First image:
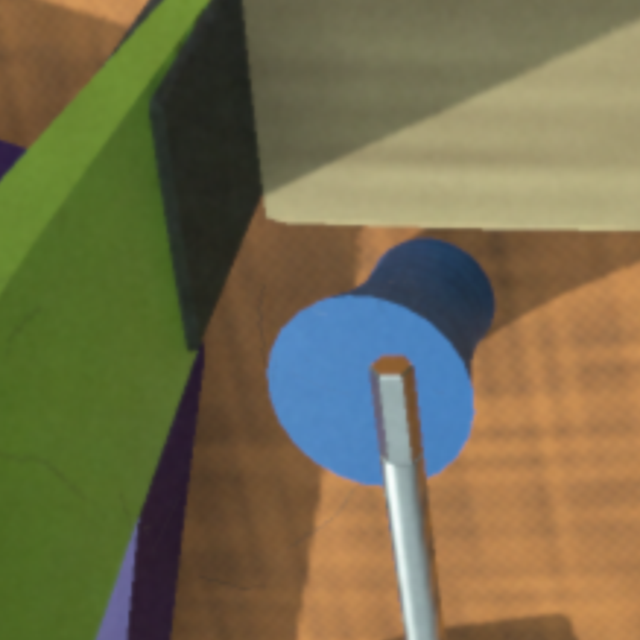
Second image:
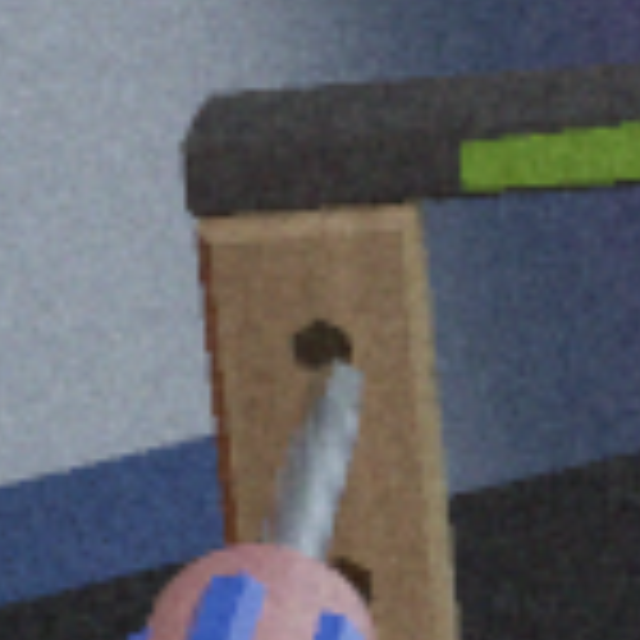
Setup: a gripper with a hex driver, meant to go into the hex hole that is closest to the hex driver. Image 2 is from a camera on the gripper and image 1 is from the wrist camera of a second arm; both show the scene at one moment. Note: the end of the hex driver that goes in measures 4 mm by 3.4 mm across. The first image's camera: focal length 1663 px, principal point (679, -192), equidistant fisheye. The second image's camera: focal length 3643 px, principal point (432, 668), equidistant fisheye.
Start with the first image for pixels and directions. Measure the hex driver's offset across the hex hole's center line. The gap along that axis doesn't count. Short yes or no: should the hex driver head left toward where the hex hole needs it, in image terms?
No
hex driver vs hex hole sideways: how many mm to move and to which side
1.9 mm, right
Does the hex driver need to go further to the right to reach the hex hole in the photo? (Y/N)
Y
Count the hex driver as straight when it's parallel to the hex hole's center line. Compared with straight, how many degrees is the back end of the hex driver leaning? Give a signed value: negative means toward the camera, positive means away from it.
+2°
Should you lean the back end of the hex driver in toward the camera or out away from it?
toward
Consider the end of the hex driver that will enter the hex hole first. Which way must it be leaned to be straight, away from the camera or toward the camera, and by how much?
Away from the camera, 2°
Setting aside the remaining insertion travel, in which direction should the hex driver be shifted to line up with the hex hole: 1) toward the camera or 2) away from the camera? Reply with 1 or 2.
2
